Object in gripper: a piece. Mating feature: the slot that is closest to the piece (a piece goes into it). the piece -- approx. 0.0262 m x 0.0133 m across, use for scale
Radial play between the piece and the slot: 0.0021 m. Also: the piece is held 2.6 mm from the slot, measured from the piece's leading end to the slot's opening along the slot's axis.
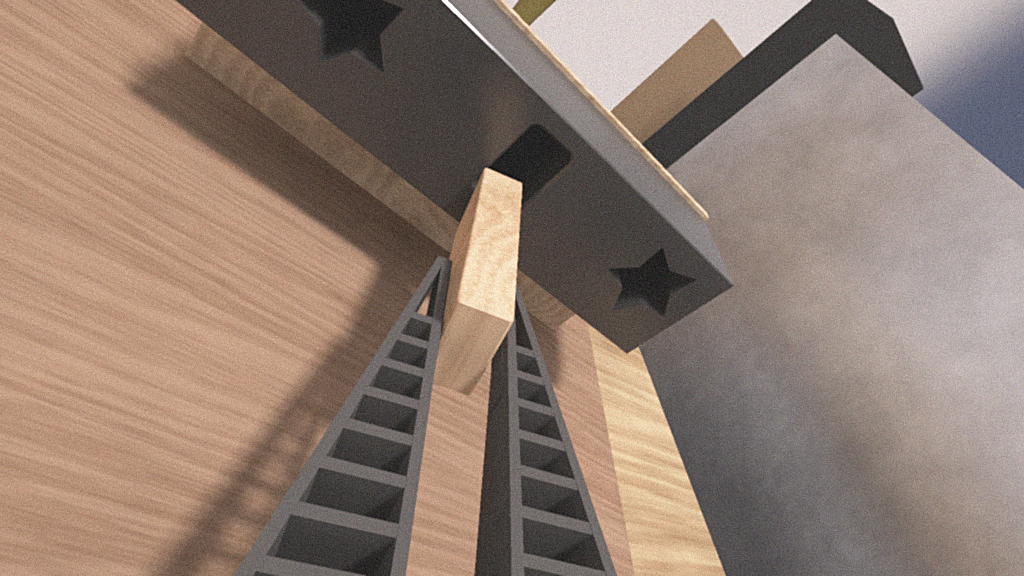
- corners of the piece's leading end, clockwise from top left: [486, 169], [520, 183], [490, 244], [458, 231]

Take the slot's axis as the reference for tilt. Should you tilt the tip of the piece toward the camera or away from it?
toward

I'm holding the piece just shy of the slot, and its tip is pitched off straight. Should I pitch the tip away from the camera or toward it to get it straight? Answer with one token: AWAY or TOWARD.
TOWARD
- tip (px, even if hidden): [488, 208]

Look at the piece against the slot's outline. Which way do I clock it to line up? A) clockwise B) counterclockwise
A

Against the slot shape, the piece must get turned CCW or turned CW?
CW
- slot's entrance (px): [521, 173]
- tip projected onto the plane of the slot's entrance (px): [488, 204]

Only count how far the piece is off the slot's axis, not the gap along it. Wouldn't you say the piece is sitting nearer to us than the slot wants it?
No

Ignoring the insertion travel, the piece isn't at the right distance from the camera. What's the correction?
Bring it closer to the camera.
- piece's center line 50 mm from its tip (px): [473, 295]

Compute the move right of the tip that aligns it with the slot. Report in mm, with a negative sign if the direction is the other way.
+10.1

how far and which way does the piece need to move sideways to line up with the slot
10.1 mm right

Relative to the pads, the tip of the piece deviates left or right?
right

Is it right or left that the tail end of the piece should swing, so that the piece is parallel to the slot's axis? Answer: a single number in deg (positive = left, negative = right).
-1

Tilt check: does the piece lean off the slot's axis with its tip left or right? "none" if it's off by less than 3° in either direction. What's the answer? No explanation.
none

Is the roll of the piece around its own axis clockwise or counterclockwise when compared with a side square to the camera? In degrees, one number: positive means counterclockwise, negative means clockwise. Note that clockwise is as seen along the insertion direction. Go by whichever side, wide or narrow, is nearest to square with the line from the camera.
-14
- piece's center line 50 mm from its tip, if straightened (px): [477, 306]
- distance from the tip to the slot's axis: 16.0 mm
